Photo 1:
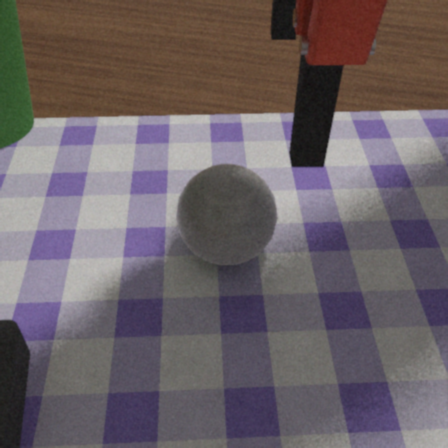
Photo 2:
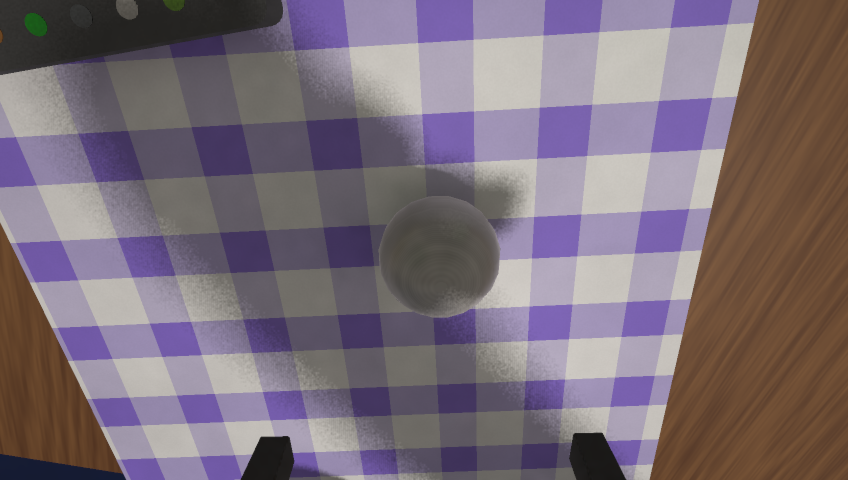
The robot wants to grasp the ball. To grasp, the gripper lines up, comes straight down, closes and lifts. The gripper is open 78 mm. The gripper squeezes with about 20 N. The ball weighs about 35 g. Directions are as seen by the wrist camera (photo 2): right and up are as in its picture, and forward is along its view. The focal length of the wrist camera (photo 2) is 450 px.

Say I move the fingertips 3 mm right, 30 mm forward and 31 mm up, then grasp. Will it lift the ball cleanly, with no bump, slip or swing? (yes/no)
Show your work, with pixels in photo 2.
Open fingertips: (325, 319) and (551, 316)
Their height above the table: 55 mm
Way in: clear.
Between the pads: nothing. They close 7 mm short of it.
Answer: no

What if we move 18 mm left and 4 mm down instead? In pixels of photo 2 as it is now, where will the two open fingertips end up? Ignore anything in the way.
(226, 463) and (505, 460)
